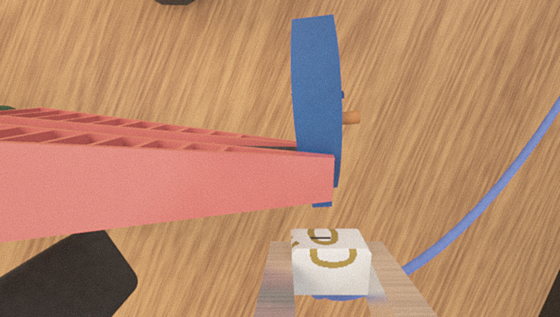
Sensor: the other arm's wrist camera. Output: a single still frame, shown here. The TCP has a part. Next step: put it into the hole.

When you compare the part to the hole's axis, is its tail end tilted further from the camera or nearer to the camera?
Nearer
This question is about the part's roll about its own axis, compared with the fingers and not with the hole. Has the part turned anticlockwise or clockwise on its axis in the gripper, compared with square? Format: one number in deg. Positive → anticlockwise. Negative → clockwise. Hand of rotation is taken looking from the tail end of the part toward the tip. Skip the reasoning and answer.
-0.5
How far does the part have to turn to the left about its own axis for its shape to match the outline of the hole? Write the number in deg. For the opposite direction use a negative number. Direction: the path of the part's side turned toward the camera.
-4.5
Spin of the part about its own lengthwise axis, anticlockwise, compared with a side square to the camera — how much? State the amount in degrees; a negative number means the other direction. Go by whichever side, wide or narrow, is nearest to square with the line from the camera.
2.1
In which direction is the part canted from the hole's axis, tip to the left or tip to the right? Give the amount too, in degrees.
Right, 4.4°
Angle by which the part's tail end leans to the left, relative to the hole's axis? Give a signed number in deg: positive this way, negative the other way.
4.4
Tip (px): [322, 206]
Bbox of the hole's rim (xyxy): [310, 236, 331, 239]
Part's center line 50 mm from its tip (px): [313, 37]
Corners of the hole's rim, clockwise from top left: [310, 236], [330, 236], [331, 239], [310, 239]
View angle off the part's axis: 55.0°
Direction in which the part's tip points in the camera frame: [0.11, 0.90, 0.42]
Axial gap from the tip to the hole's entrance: 11.3 mm
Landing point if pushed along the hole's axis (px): [320, 237]
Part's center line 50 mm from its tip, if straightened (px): [328, 38]
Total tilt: 11.8°
